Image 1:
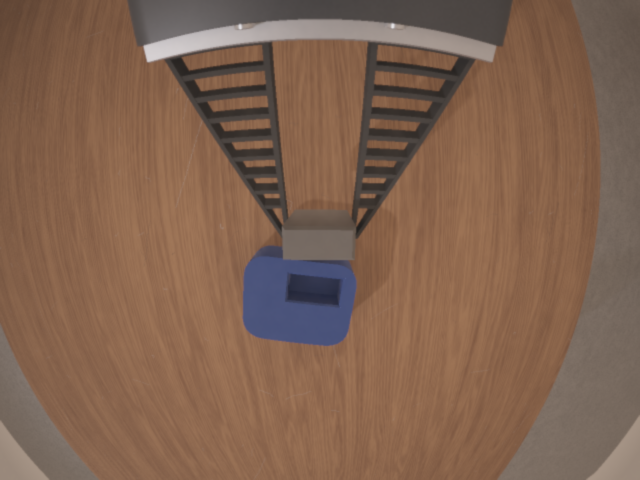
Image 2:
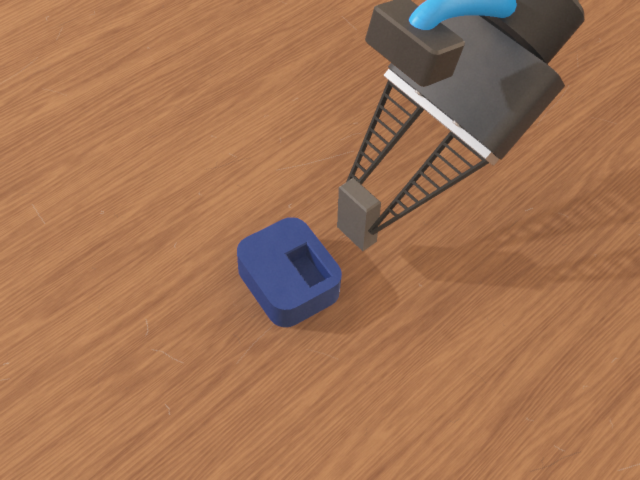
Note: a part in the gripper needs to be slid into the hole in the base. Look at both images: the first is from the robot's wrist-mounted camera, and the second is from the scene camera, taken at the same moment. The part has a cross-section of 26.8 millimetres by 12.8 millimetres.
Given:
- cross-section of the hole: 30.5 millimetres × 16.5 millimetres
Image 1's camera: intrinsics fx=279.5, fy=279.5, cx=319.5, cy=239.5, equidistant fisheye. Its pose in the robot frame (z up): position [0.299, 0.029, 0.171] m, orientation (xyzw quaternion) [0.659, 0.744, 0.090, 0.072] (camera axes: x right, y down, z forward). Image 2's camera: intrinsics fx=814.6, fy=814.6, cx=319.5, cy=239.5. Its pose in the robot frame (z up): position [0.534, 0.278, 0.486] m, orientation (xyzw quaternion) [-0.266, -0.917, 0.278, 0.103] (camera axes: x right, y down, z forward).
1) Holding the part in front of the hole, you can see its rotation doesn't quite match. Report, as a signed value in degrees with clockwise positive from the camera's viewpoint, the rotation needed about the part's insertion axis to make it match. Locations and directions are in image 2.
+7 degrees
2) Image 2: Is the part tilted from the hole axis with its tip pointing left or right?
right
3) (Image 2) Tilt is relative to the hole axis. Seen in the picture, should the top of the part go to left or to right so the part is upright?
right
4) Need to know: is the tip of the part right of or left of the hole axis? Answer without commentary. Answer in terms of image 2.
right
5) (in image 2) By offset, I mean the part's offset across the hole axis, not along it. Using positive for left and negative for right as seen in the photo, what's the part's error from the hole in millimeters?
-30.6 mm
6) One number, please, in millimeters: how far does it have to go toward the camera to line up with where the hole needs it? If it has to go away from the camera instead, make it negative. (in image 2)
+25.9 mm
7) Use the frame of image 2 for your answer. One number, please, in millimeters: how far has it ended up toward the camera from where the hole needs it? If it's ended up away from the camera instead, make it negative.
-25.9 mm
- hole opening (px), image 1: (314, 290)
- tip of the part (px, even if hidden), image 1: (320, 221)
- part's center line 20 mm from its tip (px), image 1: (320, 229)
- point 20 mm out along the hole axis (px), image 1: (314, 306)
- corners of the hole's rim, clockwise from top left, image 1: (289, 273), (343, 280), (339, 306), (286, 300)
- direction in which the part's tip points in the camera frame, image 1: [0.02, -0.24, 0.97]
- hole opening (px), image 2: (308, 264)
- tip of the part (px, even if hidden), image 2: (356, 235)
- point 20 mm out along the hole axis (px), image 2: (309, 247)
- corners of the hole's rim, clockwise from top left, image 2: (286, 253), (306, 243), (331, 275), (310, 286)
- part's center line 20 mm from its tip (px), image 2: (358, 217)
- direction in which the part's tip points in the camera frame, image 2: [-0.01, 0.58, 0.82]
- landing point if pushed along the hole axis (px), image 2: (356, 237)
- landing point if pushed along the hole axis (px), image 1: (320, 220)
